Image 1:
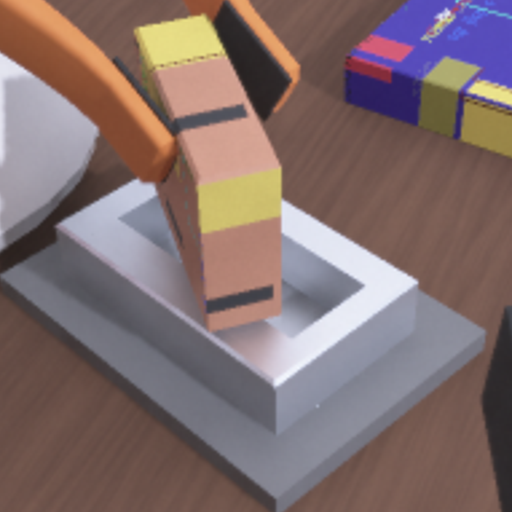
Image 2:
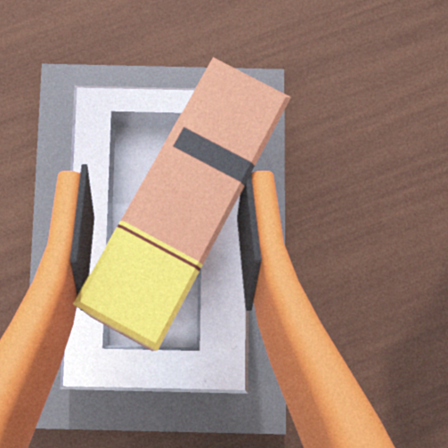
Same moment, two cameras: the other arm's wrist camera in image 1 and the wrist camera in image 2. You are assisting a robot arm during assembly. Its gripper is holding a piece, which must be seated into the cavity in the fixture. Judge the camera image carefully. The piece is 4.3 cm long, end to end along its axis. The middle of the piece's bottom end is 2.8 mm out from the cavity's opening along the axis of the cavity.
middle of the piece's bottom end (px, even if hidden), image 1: (212, 245)
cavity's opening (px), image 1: (237, 250)
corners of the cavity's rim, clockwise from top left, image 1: (117, 218), (190, 175), (366, 285), (291, 339)
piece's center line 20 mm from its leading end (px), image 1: (208, 179)
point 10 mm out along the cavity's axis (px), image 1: (235, 216)
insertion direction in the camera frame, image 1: [0.04, 0.67, 0.74]
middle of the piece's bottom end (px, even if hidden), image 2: (173, 238)
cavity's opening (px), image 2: (154, 227)
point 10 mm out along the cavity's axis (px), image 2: (153, 222)
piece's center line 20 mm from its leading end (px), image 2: (178, 221)
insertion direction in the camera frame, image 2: [0.00, 0.15, 0.99]
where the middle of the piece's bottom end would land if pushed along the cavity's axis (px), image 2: (173, 239)
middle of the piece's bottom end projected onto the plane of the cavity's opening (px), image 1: (213, 255)
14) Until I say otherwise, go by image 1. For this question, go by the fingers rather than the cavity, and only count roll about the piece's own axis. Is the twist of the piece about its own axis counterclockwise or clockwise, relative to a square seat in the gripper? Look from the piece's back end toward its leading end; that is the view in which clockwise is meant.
clockwise
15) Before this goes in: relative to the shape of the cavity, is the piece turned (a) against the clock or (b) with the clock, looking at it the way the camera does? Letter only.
b
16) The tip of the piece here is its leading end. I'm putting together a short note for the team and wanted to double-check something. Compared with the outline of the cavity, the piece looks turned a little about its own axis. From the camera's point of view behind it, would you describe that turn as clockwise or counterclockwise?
Clockwise
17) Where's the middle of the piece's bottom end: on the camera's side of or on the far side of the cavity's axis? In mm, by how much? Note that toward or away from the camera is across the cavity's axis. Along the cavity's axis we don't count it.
0.9 mm to the camera's side
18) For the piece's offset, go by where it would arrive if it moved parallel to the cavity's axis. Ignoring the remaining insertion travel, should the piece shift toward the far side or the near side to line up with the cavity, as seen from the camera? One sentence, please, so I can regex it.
It should shift toward the far side.
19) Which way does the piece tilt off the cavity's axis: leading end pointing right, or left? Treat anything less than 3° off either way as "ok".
ok
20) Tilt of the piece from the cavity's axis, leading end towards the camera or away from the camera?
away
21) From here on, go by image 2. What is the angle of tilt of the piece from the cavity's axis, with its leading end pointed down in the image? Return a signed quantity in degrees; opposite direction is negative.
3.6
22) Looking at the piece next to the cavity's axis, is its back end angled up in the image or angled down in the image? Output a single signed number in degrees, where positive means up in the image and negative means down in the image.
3.6
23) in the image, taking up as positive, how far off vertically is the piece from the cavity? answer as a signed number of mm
-3.0 mm
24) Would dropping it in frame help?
No
